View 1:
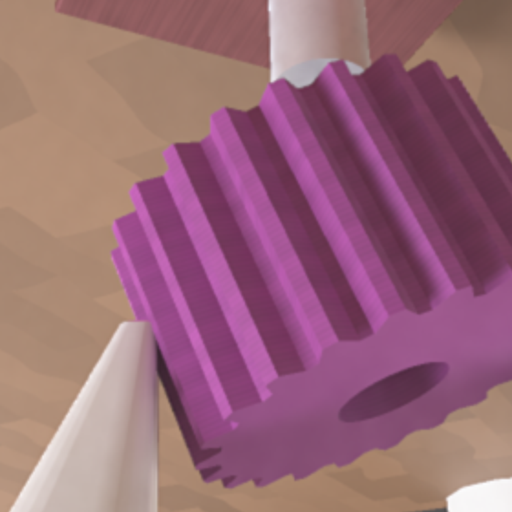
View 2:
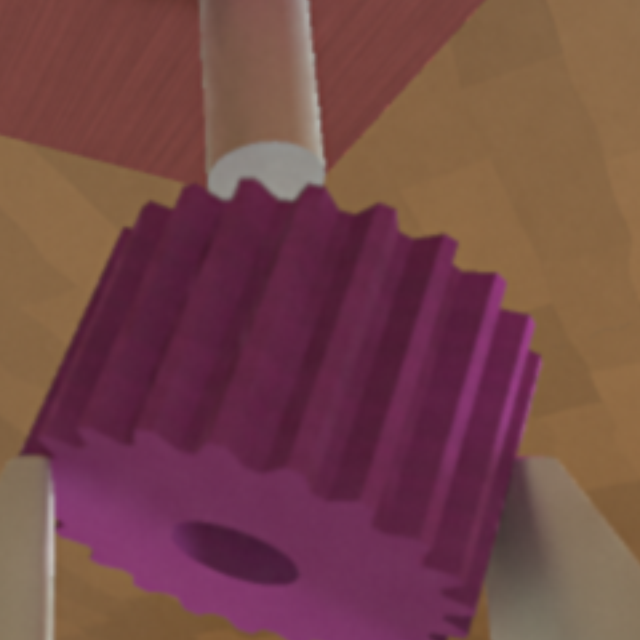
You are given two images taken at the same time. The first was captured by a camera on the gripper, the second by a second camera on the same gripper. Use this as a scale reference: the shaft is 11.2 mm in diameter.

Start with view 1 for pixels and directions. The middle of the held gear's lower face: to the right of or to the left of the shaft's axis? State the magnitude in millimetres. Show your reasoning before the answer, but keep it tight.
Leading end at (292, 192), shaft at (321, 90)
Gap along the axis ≈ 14.8 mm
Pushed straight on, it lands at (287, 77)
Its miss has a component of 33.4 px to the left
Scale that way ≈ 9.04 px/mm
Offset = 33.4 / 9.04 = 3.7 mm
Final answer: left, 3.7 mm
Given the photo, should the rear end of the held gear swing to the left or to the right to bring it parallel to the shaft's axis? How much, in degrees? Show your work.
Leading end at (292, 192)
20 mm back along its center line: (375, 357)
If it were straight, that would be at (300, 371)
The difference has a component of 75.6 px to the right
At about 10.53 px/mm, that's 75.6 / 10.53 = 7.2 mm
Its rear end leans asin(7.2 / 20) = 21° that way, so its leading end points to the left
Final answer: left, 21 degrees
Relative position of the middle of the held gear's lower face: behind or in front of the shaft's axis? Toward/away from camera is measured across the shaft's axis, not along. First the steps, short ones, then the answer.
View 1: leading end at (292, 192), shaft at (321, 90)
View 2: leading end at (315, 325), shaft at (266, 179)
Let g be the gap along the axis, d the offset away from view 1's camera, and s the offset to the right in view 1
s ≈ -3.7 mm
In view 1 it looks 10.1 mm out along the axis: 0.8 g + 0.6 d + 0.01 s = 10.1
In view 2 it looks 13.6 mm out along the axis: 0.79 g - 0.61 d - 0.03 s = 13.6
Solving: g = 14.8 mm, d = -2.9 mm
Final answer: in front
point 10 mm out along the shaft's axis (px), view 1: (326, 165)
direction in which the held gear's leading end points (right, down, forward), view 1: [-0.36, -0.83, 0.42]
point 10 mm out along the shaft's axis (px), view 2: (272, 267)
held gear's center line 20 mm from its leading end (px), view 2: (248, 513)
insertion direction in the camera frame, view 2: [0.00, -0.90, 0.44]
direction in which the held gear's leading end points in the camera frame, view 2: [0.36, -0.85, 0.39]
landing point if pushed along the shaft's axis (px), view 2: (303, 194)
